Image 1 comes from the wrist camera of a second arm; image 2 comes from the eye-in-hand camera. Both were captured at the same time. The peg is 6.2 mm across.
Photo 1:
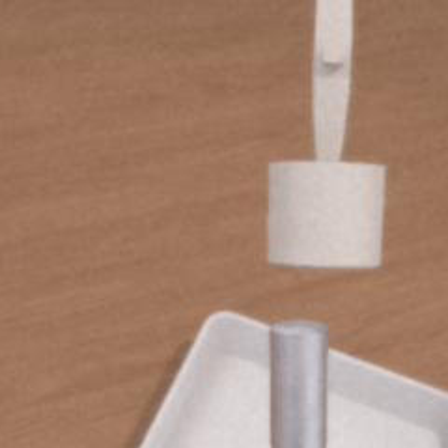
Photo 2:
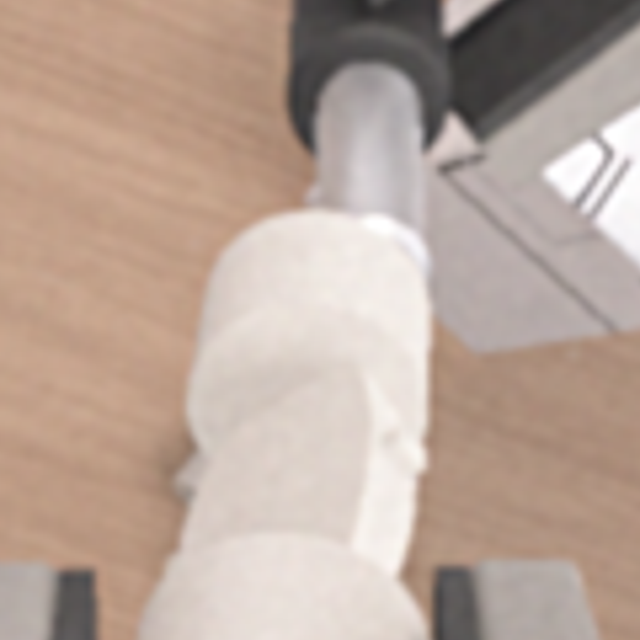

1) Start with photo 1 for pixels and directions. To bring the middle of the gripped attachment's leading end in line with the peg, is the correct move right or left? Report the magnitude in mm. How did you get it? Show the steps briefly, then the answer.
Leading end at [323, 265], peg at [298, 323]
Gap along the axis ≈ 5.9 mm
Pushed straight on, it lands at [323, 321]
Its miss has a component of 24.5 px right
Scale that way ≈ 9.49 px/mm
Offset = 24.5 / 9.49 = 2.6 mm
Answer: Left, 2.6 mm
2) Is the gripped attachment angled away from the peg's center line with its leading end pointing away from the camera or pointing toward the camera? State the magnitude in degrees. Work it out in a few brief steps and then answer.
If it were straight, the gripped attachment would be seen about 85° from end-on
It's seen about 86° from end-on
Its rear end leans 86 - 85 = 1° away from the camera, so its leading end points toward the camera
Answer: Toward, 1°
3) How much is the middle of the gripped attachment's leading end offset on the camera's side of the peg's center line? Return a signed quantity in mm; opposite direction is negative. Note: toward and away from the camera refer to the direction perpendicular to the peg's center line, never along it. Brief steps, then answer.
Photo 1: leading end at [323, 265], peg at [298, 323]
Photo 2: leading end at [316, 309], peg at [371, 273]
Let g be the gap along the axis, d the offset away from photo 1's camera, and s the offset to the right in photo 1
s ≈ 2.6 mm
In photo 1 it looks 6.1 mm out along the axis: 0.99 g + 0.16 d = 6.1
In photo 2 it looks -2.9 mm across the axis (right is positive): -0.84 d - 0.55 s = -2.9
Solving: g = 5.9 mm, d = 1.7 mm
Answer: -1.7
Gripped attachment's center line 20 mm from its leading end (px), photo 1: [331, 56]
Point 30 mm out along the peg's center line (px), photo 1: [298, 5]
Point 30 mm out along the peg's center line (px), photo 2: [378, 601]
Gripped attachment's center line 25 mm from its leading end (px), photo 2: [289, 588]
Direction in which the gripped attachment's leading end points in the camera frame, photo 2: [0.05, -0.50, 0.87]
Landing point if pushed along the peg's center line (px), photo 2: [317, 255]
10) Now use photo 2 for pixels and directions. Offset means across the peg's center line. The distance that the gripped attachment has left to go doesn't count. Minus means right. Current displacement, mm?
3.0 mm
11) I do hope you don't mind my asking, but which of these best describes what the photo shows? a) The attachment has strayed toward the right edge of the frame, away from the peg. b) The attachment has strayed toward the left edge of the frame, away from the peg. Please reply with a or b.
b
